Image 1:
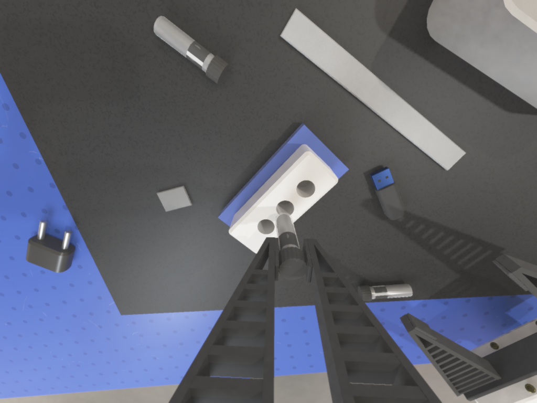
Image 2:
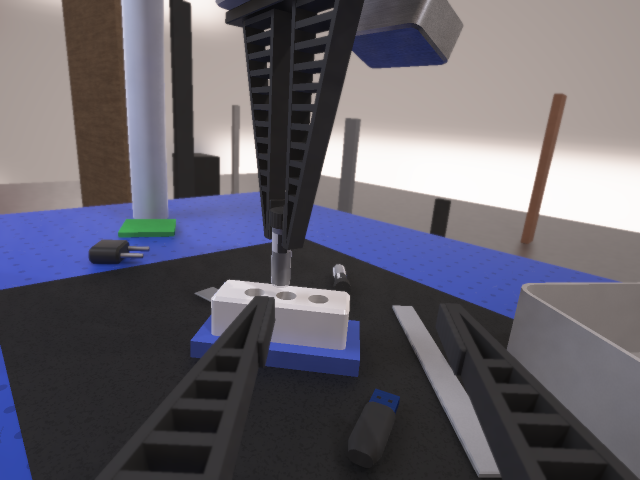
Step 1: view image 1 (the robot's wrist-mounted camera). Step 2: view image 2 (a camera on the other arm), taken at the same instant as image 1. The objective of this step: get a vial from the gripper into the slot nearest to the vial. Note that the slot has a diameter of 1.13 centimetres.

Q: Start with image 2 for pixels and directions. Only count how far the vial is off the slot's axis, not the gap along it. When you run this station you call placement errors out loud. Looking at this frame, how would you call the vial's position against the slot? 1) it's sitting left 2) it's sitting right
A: 1

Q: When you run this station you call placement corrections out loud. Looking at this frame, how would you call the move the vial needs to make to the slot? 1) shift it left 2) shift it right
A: 2

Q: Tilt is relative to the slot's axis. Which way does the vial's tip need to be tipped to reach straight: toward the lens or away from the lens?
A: Toward the lens, by 5°.
